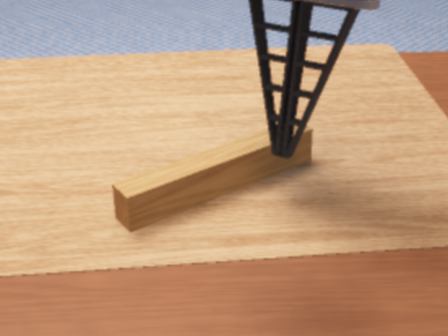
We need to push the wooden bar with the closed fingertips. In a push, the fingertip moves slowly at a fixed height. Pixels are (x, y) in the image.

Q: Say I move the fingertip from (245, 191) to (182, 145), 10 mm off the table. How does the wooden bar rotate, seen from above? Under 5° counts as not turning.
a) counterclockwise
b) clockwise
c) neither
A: a
